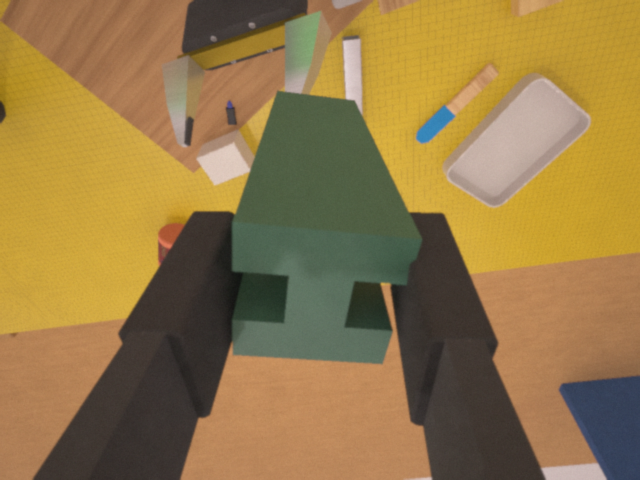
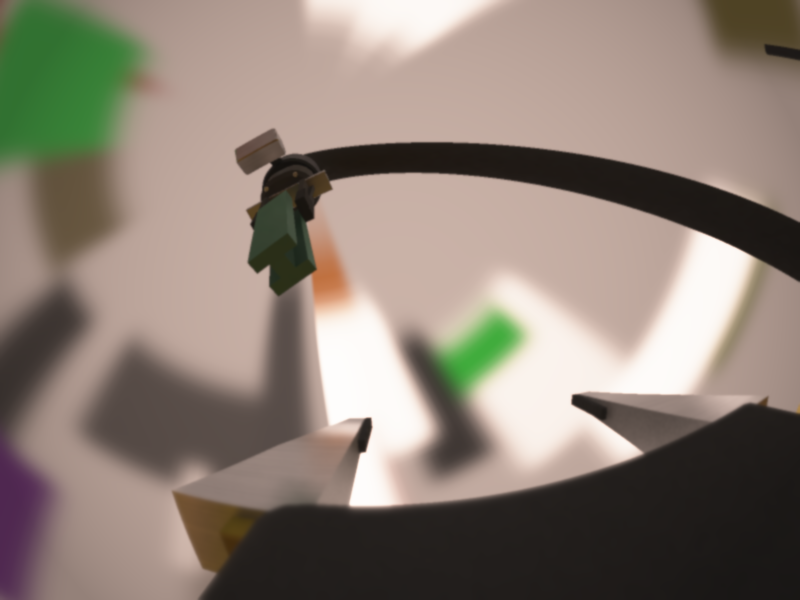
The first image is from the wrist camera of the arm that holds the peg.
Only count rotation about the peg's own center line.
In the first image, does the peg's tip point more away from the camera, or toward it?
Away
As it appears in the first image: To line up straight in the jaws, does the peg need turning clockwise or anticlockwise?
Anticlockwise
